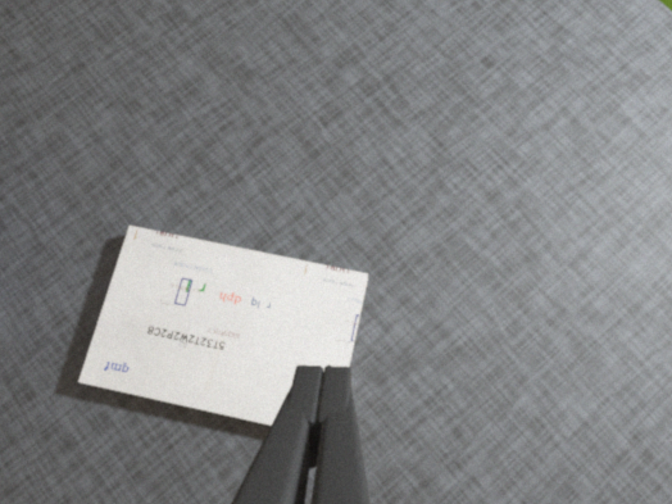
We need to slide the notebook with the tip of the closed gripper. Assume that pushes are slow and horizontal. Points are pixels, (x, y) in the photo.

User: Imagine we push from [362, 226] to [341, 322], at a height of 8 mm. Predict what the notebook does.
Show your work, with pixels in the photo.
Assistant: In the photo, it goes mostly down.
The center of mass is at [229, 328].
The push's line passes right of the center of mass.
Pushing down, right of the center of mass, turns it clockwise.
Answer: It slides, and turns clockwise by about 20° (seen from above).
